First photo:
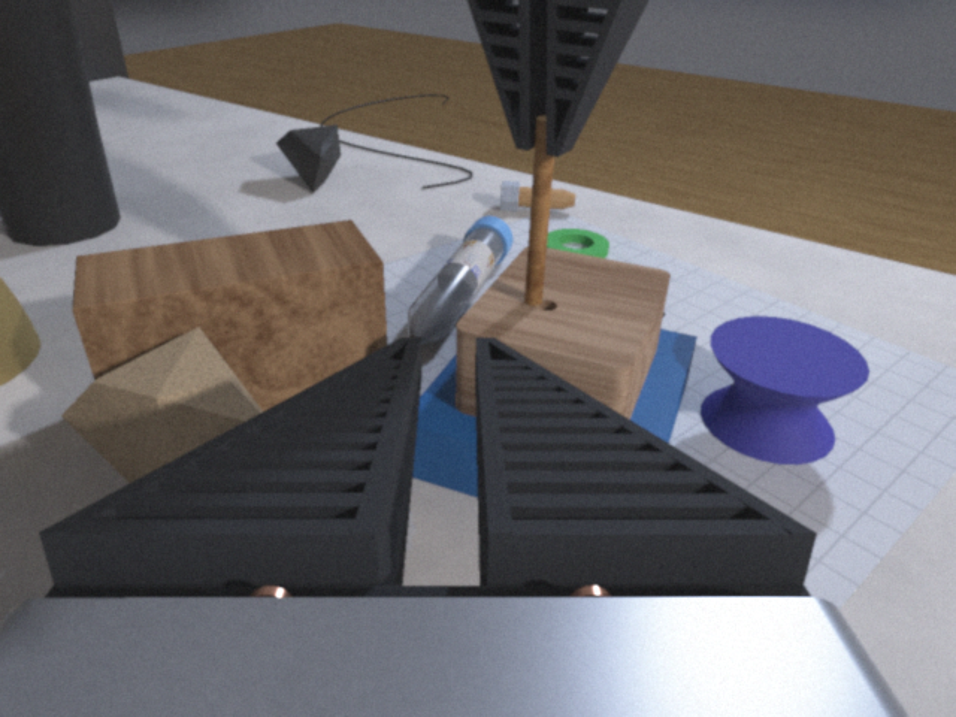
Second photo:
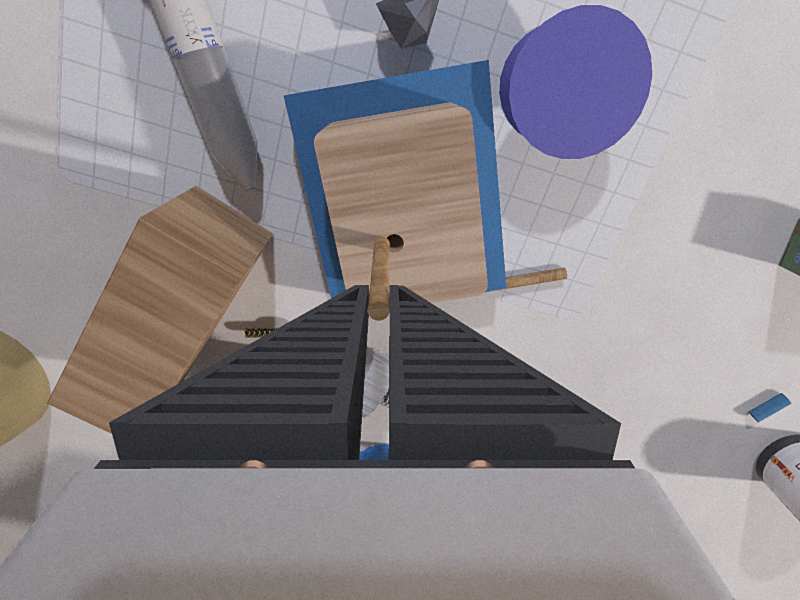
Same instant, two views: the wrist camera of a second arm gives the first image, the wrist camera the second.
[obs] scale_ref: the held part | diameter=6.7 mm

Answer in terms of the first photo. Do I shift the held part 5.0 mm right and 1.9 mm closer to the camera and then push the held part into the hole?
Yes. It's already straight, so go ahead.
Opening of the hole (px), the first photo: (546, 305)
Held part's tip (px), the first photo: (533, 301)
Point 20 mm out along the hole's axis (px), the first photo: (550, 255)
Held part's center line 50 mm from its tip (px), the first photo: (543, 169)
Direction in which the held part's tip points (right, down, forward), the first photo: [-0.02, 0.84, 0.54]
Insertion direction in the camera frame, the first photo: [-0.02, 0.84, 0.54]
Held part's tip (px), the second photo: (381, 244)
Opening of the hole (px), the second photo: (394, 243)
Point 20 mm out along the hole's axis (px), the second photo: (394, 258)
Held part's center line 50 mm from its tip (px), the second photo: (379, 289)
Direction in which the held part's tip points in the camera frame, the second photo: [-0.02, -0.41, 0.91]
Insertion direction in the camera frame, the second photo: [-0.02, -0.41, 0.91]
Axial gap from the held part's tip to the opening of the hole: 0.2 mm
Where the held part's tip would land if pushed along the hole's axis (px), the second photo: (381, 244)
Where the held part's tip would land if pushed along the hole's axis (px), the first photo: (533, 301)
